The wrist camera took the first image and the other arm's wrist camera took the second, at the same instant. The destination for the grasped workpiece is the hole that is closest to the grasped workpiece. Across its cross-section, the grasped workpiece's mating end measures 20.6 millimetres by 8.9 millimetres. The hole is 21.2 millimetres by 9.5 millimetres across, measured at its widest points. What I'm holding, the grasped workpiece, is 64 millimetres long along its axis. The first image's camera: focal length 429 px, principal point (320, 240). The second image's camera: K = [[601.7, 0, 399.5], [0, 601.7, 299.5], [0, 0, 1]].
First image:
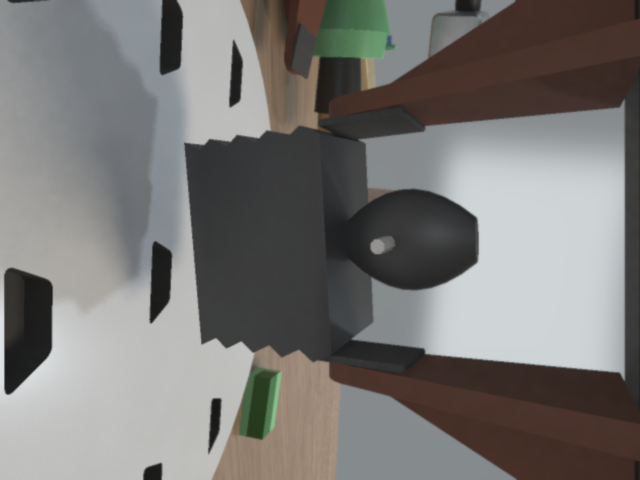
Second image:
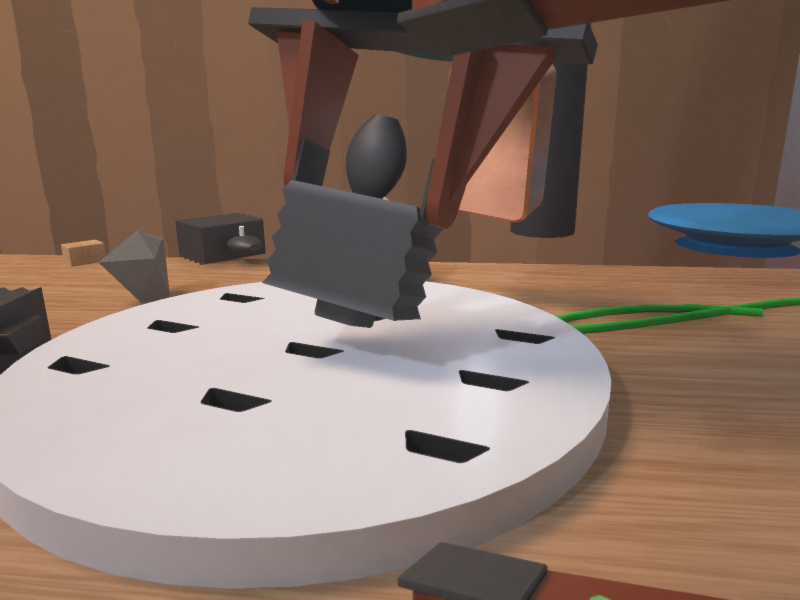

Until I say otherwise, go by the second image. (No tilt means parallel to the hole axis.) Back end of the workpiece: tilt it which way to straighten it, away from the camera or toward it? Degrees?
Toward the camera, 10.2°
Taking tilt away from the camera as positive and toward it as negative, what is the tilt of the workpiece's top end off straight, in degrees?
+10.2°
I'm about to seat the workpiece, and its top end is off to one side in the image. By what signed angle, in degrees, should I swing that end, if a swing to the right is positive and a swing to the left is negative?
-15.6°
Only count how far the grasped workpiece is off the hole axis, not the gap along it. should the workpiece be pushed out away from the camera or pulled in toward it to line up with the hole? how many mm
pushed out away from the camera, 7 mm
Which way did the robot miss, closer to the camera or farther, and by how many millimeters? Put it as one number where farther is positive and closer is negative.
-7 mm
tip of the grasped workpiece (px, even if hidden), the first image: (209, 240)
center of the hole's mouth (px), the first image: (161, 280)
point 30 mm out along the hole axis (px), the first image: (272, 295)
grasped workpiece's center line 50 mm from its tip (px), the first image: (403, 240)
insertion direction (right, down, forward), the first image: [-0.97, -0.11, 0.19]
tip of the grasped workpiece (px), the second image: (338, 320)
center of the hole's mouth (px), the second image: (309, 350)
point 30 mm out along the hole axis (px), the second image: (304, 261)
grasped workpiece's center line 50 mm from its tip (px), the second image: (375, 162)
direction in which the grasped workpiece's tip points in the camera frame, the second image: [-0.23, 0.97, 0.08]
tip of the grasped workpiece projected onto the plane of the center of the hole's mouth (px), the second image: (339, 357)
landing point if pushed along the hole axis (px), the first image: (165, 234)
